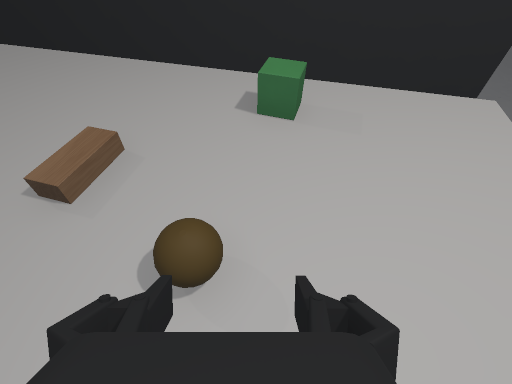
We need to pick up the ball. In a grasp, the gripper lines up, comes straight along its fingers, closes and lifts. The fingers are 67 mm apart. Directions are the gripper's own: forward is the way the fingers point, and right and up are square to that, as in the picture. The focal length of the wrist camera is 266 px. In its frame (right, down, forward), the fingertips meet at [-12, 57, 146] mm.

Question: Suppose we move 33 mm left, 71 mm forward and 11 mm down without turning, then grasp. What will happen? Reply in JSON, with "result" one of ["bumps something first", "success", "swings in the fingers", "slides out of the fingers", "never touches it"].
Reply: {"result": "bumps something first"}

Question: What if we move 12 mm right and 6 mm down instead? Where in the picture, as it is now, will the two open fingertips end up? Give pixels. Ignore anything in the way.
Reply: [194, 305] and [315, 305]

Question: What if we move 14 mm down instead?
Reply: [173, 319] and [294, 319]

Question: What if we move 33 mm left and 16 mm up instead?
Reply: [109, 267] and [233, 267]

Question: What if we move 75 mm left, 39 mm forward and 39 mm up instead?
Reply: [75, 210] and [176, 210]
